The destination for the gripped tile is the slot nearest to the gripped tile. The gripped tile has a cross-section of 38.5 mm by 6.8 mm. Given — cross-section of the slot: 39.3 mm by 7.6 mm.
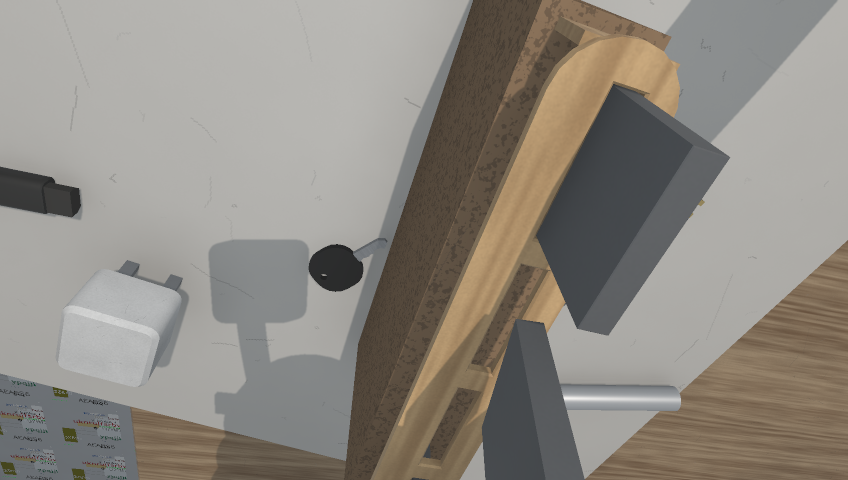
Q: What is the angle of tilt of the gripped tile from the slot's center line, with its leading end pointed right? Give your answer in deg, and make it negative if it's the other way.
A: 4

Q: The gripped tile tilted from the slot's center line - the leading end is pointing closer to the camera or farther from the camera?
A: Farther

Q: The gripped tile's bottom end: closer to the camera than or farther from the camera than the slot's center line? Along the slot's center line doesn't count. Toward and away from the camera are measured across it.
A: Farther

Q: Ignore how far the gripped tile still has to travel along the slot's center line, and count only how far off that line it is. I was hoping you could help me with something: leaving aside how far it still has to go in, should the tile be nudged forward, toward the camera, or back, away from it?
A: forward
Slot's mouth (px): (505, 324)
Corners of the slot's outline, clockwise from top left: (521, 265), (548, 272), (492, 375), (468, 370)
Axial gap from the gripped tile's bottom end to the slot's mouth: 14.9 mm
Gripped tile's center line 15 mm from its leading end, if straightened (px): (522, 429)

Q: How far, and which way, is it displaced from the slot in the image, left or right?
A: 2.3 mm left
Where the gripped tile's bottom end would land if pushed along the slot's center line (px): (500, 337)
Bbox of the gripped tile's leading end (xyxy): [481, 318, 543, 430]

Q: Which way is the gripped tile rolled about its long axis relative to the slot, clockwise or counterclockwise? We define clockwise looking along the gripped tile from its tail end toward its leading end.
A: Counterclockwise

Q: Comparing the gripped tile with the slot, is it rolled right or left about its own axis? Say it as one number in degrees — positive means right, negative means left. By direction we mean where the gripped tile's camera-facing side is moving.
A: -9
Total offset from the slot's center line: 4.8 mm
